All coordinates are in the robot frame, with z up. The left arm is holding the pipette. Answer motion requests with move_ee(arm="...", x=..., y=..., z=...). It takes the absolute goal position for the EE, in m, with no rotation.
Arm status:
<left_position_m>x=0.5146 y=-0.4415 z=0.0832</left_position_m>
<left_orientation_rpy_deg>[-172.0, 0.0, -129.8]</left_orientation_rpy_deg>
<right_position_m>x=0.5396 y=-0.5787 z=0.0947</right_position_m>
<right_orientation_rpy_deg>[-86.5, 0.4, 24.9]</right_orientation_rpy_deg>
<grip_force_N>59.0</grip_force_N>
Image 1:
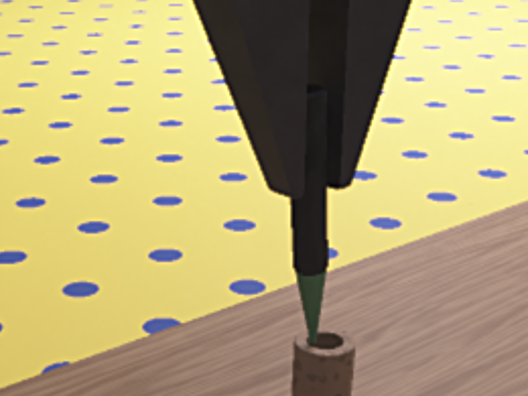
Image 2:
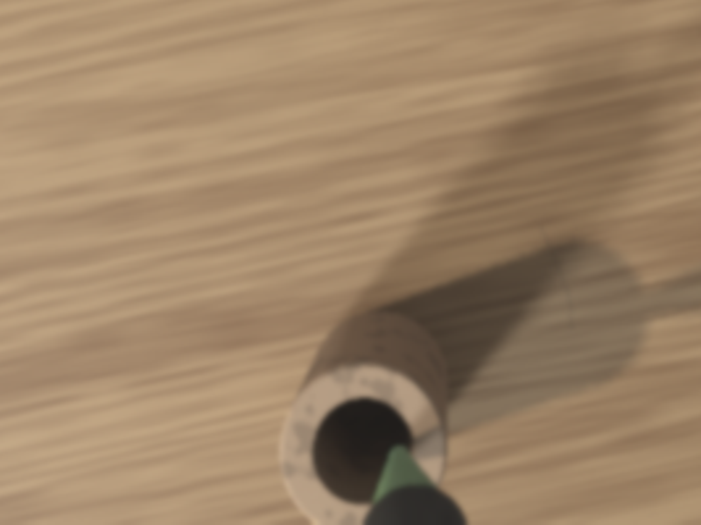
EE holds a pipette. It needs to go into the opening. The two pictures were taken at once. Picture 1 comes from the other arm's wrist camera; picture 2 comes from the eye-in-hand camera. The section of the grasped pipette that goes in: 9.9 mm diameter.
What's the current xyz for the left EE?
x=0.5146 y=-0.4415 z=0.0832
